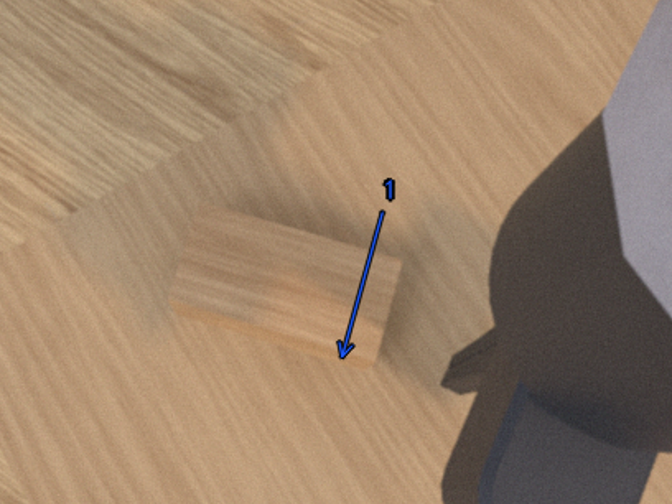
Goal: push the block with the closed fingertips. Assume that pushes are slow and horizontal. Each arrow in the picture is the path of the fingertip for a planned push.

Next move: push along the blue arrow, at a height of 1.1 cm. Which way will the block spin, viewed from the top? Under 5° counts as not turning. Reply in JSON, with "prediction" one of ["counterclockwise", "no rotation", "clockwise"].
{"prediction": "clockwise"}

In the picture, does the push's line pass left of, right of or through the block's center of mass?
Right of it

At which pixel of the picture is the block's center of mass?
[284, 288]

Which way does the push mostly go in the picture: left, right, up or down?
down
